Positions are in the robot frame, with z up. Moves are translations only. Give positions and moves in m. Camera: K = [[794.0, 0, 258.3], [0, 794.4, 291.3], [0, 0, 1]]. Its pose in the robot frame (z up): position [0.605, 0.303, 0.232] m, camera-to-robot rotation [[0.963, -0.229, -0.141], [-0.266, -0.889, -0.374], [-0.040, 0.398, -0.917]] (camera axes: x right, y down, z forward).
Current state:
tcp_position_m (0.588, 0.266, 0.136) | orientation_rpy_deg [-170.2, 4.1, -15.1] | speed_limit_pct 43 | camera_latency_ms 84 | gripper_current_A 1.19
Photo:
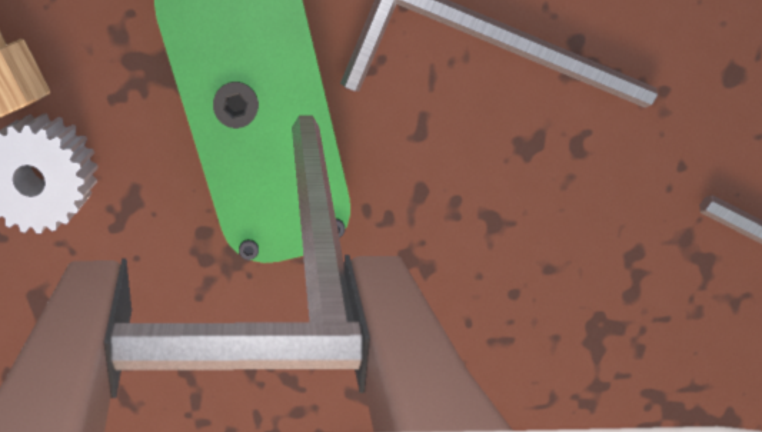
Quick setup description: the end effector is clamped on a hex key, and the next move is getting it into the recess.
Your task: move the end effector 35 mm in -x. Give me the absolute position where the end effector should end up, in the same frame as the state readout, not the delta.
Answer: (0.553, 0.266, 0.136)

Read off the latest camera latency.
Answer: 84 ms

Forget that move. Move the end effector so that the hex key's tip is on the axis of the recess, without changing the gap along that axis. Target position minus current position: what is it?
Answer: (-0.017, 0.000, 0.000)
